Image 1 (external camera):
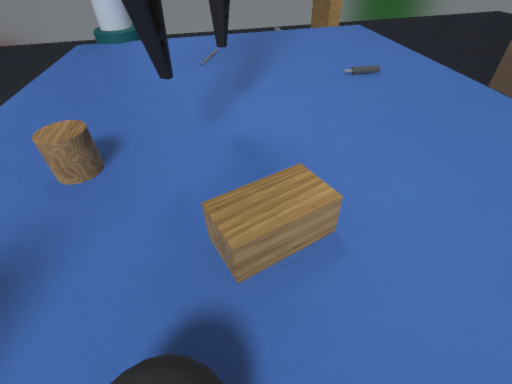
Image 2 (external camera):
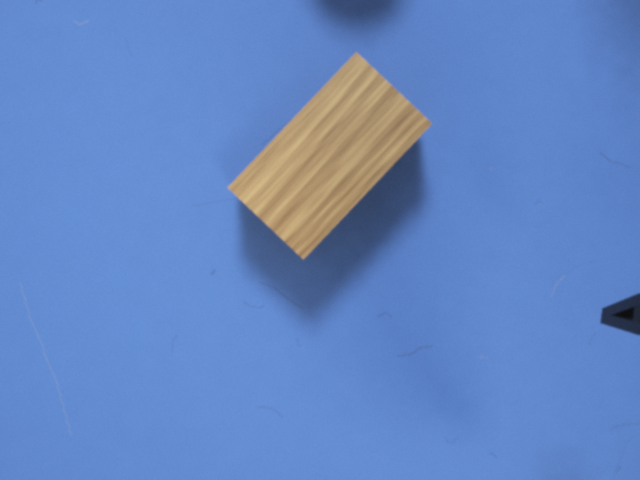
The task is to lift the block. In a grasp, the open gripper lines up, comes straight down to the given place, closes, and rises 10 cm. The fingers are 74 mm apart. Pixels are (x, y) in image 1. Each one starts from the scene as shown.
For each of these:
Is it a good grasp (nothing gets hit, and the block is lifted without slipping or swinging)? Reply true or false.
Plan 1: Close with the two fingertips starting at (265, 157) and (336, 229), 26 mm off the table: true
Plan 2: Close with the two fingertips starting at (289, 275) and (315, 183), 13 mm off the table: false
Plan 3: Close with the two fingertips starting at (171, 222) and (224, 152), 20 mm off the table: false
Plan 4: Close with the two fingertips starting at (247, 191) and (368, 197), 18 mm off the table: false
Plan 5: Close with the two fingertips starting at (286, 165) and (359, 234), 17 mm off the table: true
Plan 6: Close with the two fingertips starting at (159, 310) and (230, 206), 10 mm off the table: false
